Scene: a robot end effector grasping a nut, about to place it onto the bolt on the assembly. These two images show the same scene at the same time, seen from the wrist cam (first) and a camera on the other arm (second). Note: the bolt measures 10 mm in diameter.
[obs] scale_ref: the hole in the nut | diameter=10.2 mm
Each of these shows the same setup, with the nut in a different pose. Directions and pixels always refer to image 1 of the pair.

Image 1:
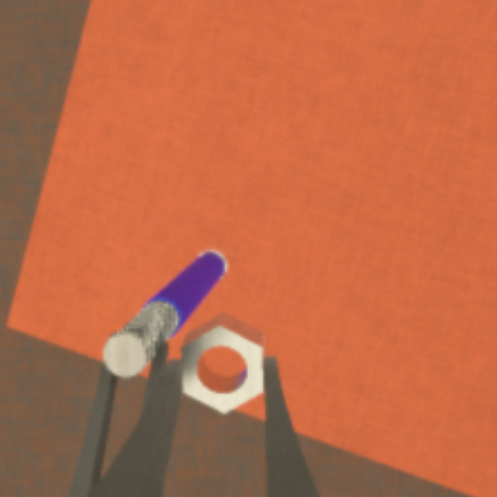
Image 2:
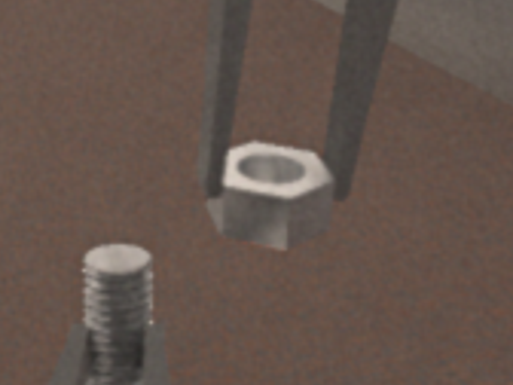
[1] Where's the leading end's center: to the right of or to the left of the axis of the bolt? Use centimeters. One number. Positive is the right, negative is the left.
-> 2.24
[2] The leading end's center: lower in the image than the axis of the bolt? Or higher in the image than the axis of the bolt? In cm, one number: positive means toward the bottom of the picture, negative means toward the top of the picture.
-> -0.20
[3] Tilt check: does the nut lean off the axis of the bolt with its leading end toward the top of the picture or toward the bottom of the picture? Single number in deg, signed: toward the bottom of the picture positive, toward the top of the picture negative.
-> -8
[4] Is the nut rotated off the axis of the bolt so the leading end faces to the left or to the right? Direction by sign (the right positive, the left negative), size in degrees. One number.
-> -1

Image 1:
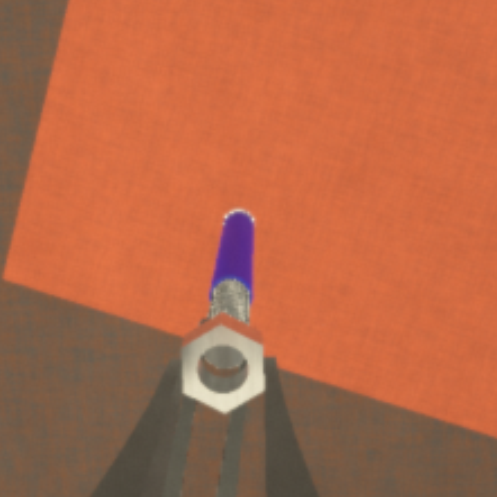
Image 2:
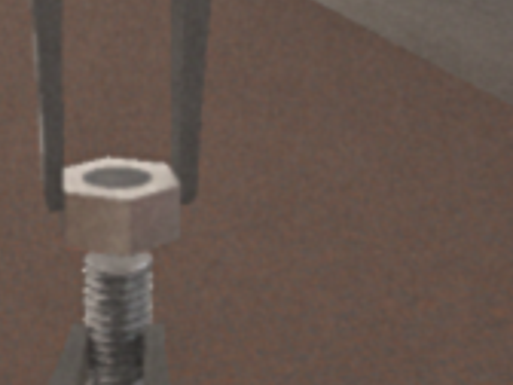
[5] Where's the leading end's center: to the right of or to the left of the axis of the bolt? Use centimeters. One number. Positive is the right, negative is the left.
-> 0.00
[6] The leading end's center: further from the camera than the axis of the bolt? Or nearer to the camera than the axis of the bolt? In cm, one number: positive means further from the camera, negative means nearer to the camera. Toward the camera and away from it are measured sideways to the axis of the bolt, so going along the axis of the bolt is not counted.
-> 0.00
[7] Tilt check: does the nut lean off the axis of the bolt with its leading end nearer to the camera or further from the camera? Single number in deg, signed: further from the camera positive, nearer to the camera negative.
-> 0
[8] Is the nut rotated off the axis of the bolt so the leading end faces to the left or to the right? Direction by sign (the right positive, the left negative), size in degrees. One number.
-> 0

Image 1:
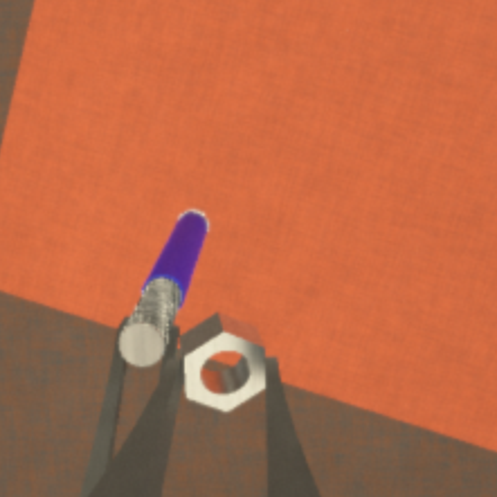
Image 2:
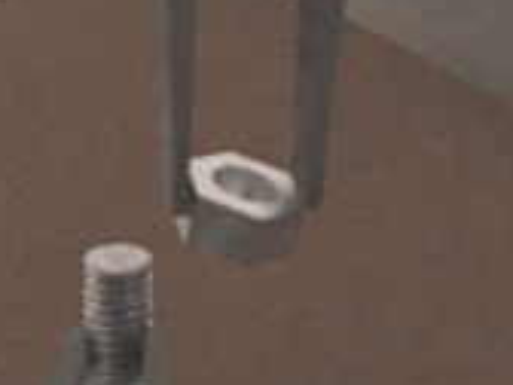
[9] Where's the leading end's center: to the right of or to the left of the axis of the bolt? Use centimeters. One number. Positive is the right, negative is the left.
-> 1.57
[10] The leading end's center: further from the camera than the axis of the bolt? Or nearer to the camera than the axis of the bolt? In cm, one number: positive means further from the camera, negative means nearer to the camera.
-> -0.46
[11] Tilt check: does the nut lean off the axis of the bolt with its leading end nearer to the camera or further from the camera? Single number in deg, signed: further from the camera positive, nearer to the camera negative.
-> -8
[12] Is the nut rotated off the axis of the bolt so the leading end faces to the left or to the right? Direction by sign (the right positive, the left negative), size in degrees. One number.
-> -15

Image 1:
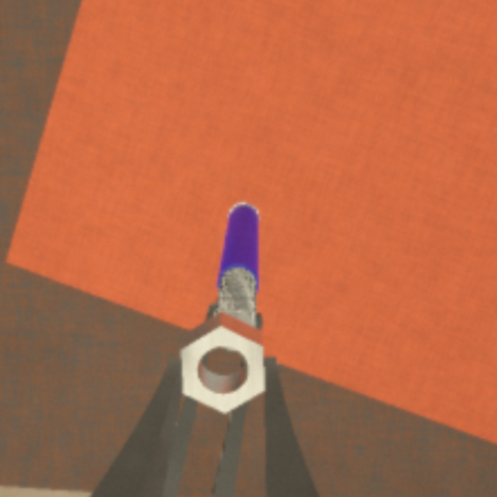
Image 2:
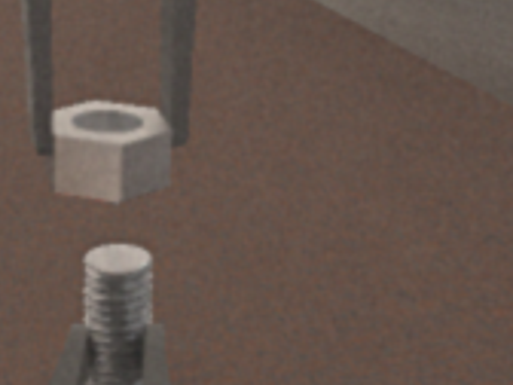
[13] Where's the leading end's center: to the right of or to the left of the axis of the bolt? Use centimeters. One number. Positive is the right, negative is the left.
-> -0.18
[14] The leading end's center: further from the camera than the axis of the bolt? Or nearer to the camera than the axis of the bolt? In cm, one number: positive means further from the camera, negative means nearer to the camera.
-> 0.08
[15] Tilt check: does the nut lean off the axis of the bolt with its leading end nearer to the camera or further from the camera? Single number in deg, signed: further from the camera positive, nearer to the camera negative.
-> -3
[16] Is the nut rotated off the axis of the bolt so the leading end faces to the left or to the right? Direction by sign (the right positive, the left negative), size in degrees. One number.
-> -2
